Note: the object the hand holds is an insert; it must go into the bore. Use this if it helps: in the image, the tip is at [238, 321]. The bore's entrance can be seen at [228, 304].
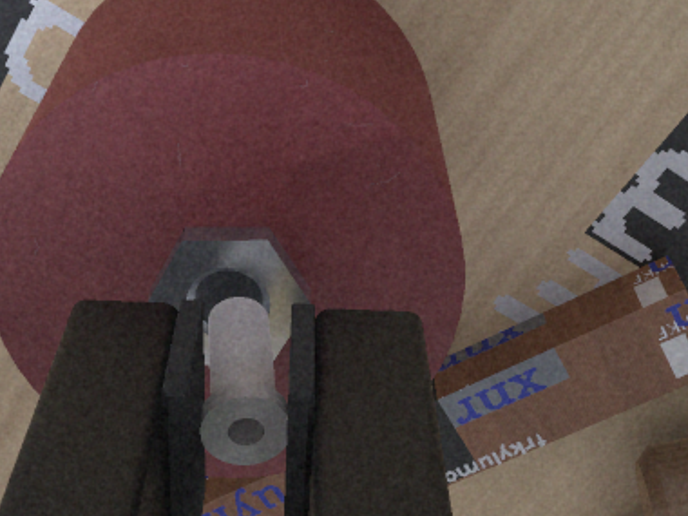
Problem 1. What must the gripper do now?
Tilt the insert's rear end 6 degrees left and 5 degrees toward the camera, pivoting on its tip. Shift the insert 1 mm left. Then slide it straight in.
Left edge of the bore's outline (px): [193, 300]
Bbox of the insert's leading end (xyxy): [208, 296, 268, 345]
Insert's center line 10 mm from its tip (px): [242, 385]
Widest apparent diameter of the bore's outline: 70 px
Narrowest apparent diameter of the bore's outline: 60 px
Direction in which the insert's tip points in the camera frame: [-0.08, -0.64, 0.76]
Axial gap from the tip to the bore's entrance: 3 mm
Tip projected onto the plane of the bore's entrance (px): [240, 304]
